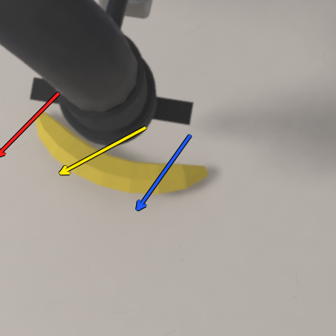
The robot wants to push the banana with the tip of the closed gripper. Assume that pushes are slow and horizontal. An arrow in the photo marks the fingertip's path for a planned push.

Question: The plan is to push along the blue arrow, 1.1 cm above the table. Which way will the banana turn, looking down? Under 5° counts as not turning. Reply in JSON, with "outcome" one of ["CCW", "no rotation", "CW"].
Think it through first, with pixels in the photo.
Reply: The push goes from (189, 135) to (137, 209).
In the photo, it goes mostly down.
The center of mass is at (110, 163).
The push's line passes right of the center of mass.
Pushing down, right of the center of mass, turns it clockwise.
Answer: {"outcome": "CW"}
